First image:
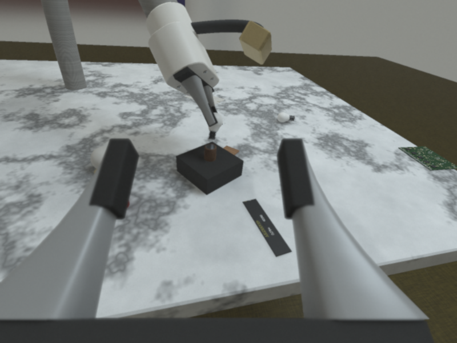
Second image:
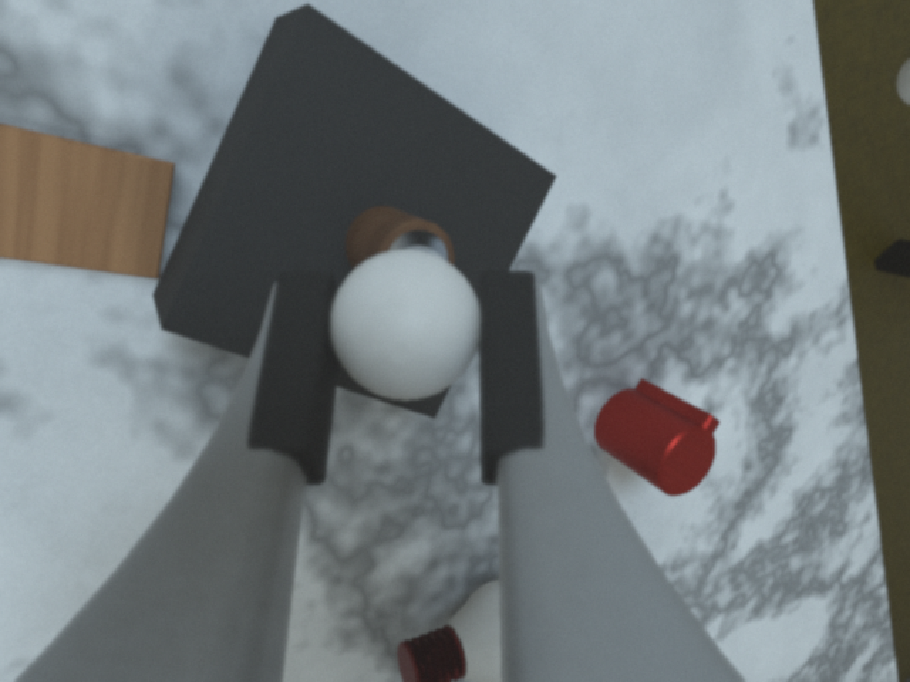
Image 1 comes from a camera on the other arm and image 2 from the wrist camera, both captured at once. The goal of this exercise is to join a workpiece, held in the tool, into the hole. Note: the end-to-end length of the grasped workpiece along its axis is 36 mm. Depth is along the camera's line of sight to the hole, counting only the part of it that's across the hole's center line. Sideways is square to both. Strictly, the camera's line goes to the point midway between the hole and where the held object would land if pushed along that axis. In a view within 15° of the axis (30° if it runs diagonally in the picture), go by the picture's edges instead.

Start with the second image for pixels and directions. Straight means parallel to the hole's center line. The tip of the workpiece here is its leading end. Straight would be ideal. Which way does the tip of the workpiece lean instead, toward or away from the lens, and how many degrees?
Away from the lens, 24°

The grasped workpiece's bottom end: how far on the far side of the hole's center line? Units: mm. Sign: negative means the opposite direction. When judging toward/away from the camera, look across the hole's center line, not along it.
-3.0

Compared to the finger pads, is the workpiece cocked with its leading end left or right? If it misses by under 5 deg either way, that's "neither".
neither

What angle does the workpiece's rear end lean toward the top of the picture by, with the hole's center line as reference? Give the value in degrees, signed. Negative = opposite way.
-15

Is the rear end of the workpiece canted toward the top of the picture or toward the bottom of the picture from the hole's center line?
Down

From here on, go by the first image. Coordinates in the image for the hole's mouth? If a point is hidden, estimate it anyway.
(210, 146)

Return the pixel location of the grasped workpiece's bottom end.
(211, 139)

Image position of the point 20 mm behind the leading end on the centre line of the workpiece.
(214, 124)

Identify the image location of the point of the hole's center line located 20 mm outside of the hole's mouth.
(211, 133)

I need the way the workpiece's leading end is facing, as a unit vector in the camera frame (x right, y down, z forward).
[-0.19, 0.97, 0.14]

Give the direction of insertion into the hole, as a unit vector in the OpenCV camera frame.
[-0.08, 0.81, 0.58]

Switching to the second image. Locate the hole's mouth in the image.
(417, 263)

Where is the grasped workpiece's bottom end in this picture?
(418, 277)

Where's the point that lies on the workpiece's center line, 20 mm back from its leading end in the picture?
(409, 313)

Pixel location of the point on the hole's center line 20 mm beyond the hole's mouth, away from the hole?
(466, 289)

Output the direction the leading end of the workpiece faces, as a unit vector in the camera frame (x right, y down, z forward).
[0.00, -0.37, 0.93]

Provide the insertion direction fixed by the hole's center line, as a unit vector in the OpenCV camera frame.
[-0.47, -0.32, 0.82]

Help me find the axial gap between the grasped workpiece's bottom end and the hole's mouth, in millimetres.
8.9

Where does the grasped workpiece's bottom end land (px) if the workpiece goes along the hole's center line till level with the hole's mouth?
(399, 266)

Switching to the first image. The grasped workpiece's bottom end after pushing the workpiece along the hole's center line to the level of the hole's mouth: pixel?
(211, 145)
